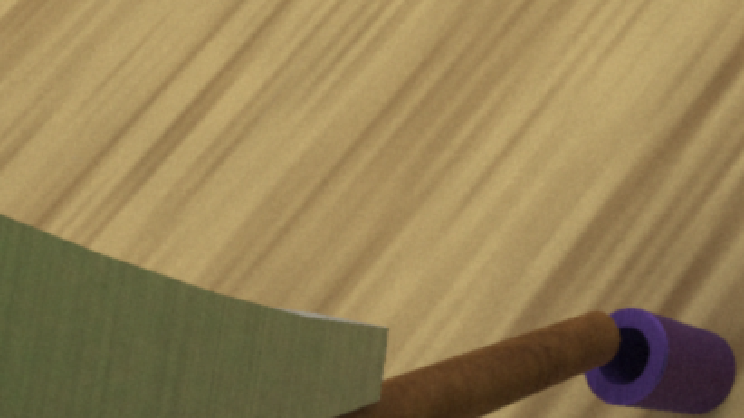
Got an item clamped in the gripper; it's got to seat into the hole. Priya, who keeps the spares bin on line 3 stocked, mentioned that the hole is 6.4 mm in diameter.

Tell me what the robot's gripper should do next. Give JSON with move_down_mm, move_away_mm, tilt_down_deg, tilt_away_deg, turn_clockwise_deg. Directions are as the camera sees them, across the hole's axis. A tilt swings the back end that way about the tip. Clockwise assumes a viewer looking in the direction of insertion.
{"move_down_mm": 1.3, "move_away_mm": -2.1, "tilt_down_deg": -18, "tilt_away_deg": -1, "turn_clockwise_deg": 0}
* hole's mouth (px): (623,355)
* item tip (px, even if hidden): (598,337)
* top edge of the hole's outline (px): (632,326)
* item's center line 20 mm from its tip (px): (482,381)
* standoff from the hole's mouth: 3.2 mm
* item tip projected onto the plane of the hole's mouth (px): (611,340)
